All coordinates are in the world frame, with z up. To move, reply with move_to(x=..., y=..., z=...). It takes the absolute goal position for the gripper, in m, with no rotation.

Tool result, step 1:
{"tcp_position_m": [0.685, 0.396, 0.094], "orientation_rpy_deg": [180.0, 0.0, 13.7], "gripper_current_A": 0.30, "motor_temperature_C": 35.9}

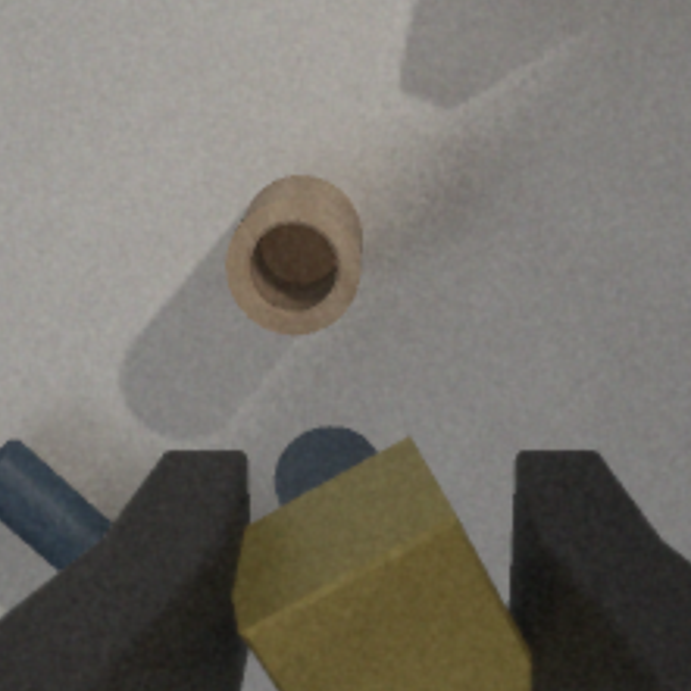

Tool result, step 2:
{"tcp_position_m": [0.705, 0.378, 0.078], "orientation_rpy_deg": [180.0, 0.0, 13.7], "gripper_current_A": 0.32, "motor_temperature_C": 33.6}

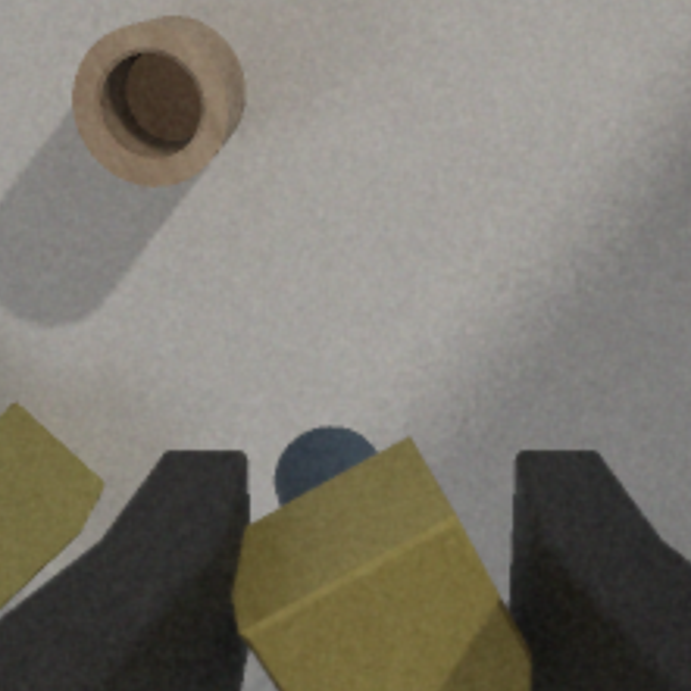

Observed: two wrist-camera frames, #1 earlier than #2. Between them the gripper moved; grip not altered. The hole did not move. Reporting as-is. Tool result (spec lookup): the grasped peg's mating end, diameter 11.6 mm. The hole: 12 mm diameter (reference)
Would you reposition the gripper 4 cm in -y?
move_to(x=0.705, y=0.338, z=0.078)

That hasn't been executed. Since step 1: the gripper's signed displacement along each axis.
[0.020, -0.018, -0.016]

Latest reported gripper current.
0.32 A
